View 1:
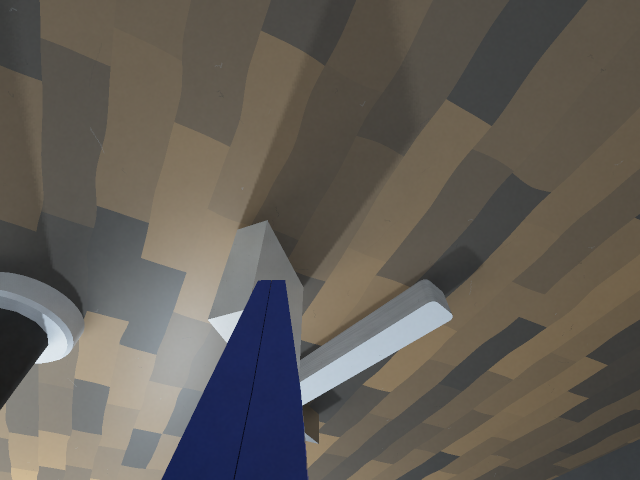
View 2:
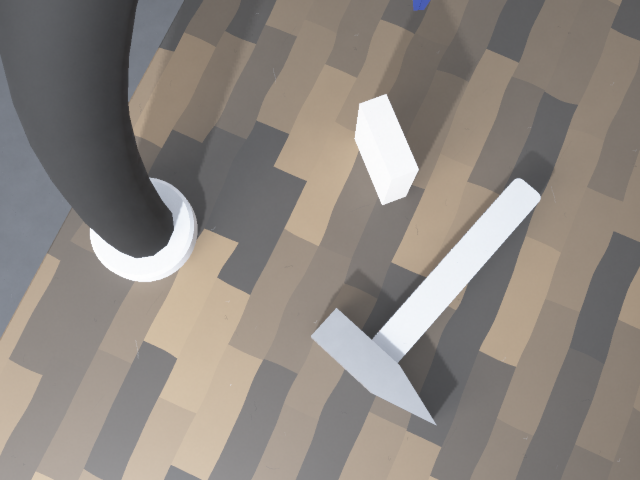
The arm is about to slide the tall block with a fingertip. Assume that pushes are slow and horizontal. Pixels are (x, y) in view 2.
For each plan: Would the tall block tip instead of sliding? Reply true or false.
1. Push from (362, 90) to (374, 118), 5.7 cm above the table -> false
